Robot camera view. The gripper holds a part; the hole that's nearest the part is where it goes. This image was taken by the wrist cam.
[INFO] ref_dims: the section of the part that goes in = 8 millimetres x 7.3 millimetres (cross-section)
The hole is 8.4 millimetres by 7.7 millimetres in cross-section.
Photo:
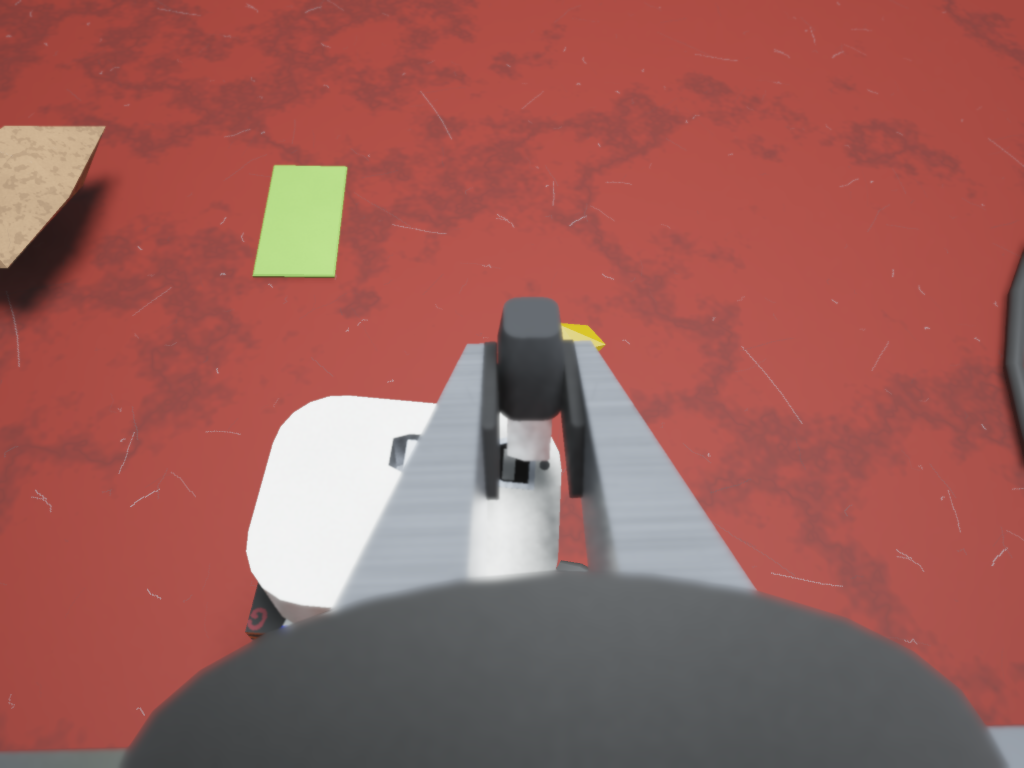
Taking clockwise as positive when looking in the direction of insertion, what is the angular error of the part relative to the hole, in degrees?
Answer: -5°

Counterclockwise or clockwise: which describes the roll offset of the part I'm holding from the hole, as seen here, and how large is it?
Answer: Counterclockwise, 5°.

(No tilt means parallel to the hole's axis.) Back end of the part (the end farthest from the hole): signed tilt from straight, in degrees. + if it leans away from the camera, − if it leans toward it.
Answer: 10°

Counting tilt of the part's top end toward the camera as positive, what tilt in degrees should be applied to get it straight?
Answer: 10°

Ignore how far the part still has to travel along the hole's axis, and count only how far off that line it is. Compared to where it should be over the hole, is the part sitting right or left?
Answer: right

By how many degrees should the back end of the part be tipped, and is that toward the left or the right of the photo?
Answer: 5°, toward the right.
